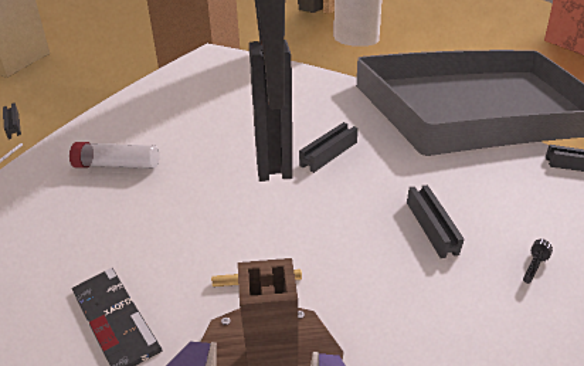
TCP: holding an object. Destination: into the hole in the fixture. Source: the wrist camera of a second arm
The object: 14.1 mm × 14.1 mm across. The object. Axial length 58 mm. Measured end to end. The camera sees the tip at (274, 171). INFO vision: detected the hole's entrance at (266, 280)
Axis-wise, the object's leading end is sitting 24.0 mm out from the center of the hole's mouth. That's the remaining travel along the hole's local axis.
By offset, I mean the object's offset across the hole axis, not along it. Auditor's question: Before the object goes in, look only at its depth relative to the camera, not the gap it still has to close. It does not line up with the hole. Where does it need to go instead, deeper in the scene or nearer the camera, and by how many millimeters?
Nearer the camera, 40.4 mm
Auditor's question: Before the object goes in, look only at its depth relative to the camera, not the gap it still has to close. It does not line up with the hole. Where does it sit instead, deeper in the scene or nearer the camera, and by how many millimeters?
Deeper in the scene, 40.4 mm
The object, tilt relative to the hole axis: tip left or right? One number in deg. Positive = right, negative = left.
0
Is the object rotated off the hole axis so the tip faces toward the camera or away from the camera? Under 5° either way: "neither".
neither
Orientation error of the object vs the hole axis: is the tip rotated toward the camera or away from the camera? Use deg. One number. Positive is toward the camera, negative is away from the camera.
-2
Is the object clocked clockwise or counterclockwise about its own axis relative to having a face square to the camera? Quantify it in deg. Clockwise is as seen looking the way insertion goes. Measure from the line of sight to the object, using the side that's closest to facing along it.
4° counterclockwise
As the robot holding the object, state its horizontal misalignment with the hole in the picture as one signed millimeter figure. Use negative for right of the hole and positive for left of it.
-5.6 mm
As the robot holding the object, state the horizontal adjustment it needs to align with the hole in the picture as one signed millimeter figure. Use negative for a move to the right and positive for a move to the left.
+5.6 mm
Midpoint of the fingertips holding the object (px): (273, 94)
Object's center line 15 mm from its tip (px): (273, 142)
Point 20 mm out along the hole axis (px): (264, 244)
